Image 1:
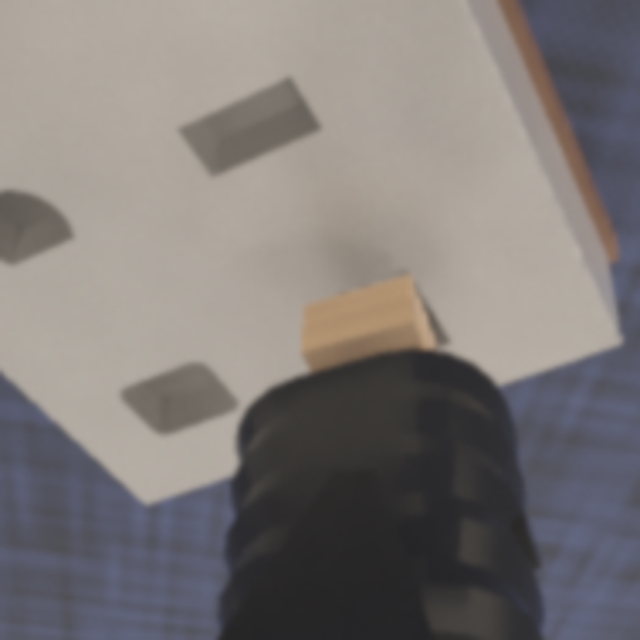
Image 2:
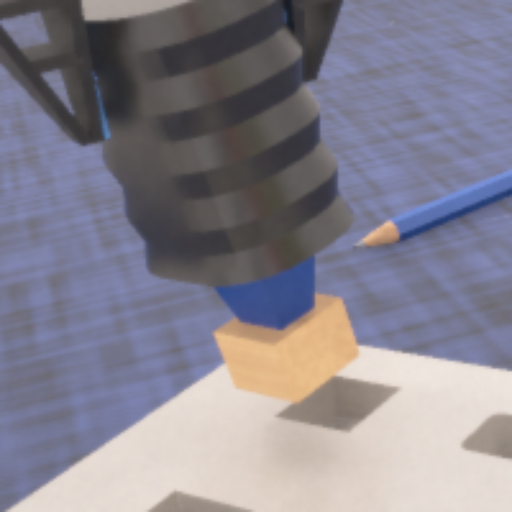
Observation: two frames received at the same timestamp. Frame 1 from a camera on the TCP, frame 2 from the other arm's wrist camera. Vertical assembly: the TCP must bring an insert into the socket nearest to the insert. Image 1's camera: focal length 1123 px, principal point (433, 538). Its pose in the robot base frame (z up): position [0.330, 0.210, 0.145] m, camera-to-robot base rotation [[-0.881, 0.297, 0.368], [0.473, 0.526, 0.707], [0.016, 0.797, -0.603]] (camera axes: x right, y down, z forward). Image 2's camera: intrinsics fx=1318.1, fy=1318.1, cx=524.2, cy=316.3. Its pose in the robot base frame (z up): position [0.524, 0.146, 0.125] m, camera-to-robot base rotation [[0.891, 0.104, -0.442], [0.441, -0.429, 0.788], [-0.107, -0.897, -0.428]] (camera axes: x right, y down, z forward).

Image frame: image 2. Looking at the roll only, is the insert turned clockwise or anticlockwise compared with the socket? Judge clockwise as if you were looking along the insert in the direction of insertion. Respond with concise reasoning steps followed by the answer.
Across its tip, its midline runs from (267, 396) to (328, 351)
Matched to the socket, that would run from (271, 397) to (323, 350)
So it's rolled about 9° clockwise
Answer: clockwise
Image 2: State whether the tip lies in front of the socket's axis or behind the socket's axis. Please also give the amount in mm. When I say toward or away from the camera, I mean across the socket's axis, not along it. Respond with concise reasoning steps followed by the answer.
Image 2: tip at (298, 373), socket at (338, 402)
Image 1: tip at (374, 331), socket at (381, 324)
Let g be the gap along the axis, d the offset away from image 2's camera, and s the offset to the right in image 2
s ≈ -5.9 mm
In image 2 it looks 6.3 mm out along the axis: 0.89 g + 0.47 d + 0.01 s = 6.3
In image 1 it looks -1.0 mm across the axis (right is positive): 0.94 d - 0.33 s = -1.0
Solving: g = 8.8 mm, d = -3.1 mm
Answer: in front, 3.1 mm
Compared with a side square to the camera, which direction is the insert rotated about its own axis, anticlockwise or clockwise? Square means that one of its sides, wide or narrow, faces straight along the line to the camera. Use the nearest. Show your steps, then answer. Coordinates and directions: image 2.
Across its tip, its midline runs from (267, 396) to (328, 351)
Square to the camera, that would run from (256, 388) to (339, 358)
So it's rolled about 34° anticlockwise
Answer: anticlockwise
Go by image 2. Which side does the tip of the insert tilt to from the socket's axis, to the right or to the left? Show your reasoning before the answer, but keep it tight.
Tip at (298, 373)
50 mm back along its center line: (200, 103)
If it were straight, that would be at (241, 93)
The difference has a component of 41.4 px to the left
At about 6.5 px/mm, that's 41.4 / 6.5 = 6.4 mm
Its back end leans asin(6.4 / 50) = 7° that way, so its tip points to the right
Answer: right
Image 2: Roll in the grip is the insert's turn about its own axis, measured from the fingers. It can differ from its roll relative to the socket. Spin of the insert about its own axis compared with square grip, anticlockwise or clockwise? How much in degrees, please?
anticlockwise, 14°
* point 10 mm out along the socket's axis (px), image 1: (381, 370)
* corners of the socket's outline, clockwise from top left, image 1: (308, 305), (406, 268), (452, 343), (359, 376)
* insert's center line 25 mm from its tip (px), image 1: (378, 445)
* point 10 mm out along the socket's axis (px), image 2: (329, 352)
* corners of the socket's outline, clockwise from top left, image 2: (274, 416), (330, 374), (402, 388), (348, 432)
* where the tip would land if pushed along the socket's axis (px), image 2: (307, 417)
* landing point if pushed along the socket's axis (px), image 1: (375, 291)
